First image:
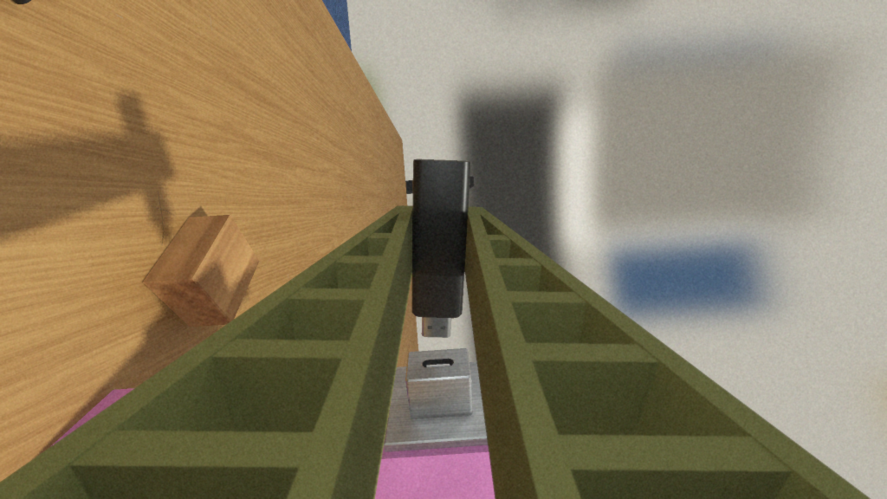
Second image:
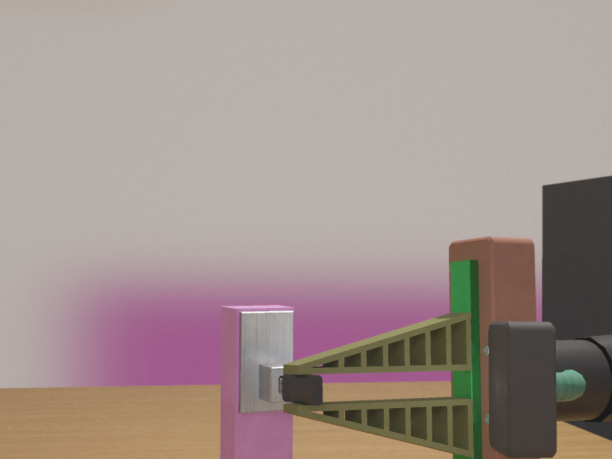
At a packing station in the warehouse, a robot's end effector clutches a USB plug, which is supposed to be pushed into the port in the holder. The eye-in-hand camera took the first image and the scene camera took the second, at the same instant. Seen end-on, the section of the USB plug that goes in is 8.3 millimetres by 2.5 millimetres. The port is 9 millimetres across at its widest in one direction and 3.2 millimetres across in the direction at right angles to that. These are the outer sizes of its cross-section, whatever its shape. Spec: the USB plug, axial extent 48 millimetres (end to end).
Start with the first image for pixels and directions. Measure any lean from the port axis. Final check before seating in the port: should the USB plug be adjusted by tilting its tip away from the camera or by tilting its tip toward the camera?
It should be adjusted by tilting its tip 5° away from the camera.

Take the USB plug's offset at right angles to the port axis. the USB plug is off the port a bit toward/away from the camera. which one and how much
away, 3.1 mm

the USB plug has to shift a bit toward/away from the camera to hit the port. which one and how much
toward, 3.1 mm

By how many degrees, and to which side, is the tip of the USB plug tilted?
6° to the left

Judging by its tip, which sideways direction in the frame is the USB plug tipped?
Left

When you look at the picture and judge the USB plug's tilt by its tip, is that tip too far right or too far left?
The tip is too far left.
